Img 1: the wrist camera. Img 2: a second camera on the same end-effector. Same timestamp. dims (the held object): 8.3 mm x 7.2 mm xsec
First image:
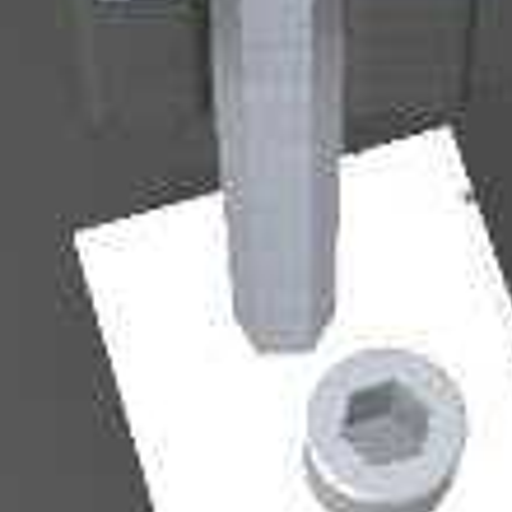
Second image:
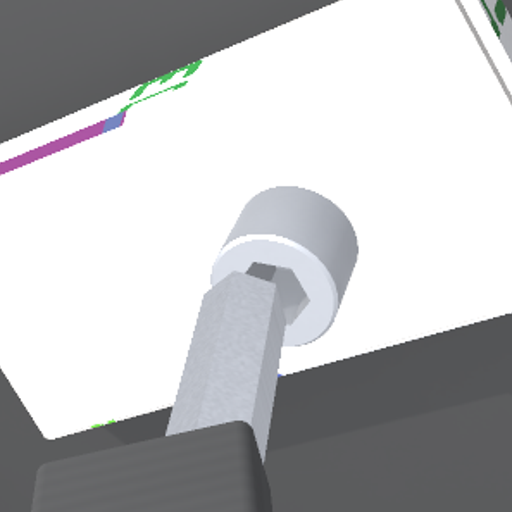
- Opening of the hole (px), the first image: (386, 423)
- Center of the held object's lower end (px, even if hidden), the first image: (284, 319)
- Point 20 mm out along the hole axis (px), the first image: (402, 342)
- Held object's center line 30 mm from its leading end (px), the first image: (278, 69)
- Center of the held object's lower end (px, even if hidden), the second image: (245, 304)
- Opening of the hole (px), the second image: (272, 293)
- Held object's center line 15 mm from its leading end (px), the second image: (224, 401)
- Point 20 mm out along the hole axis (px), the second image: (218, 411)
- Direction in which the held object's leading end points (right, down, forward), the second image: [0.19, -0.32, 0.93]
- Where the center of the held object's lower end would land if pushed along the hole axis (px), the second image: (286, 220)
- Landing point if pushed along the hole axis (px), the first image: (284, 384)
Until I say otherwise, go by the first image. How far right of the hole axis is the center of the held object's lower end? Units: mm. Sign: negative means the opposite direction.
-9.4
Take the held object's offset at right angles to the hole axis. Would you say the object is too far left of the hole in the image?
Yes
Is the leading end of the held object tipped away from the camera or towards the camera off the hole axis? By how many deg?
Towards, 10°
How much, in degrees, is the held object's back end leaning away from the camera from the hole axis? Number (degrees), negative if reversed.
10
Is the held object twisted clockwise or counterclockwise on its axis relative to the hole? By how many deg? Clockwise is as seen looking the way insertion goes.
Clockwise, 15°
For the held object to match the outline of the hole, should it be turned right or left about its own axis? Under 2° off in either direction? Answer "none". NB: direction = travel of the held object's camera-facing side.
Right
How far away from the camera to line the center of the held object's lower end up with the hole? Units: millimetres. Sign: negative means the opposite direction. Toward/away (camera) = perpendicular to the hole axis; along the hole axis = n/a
-2.8
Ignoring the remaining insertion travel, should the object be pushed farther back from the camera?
No.
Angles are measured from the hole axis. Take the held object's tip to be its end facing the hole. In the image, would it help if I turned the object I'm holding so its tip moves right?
No
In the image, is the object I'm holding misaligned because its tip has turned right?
Yes
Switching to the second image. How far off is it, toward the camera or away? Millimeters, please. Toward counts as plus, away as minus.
+9.6 mm
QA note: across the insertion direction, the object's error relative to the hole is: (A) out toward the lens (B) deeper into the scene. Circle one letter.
A
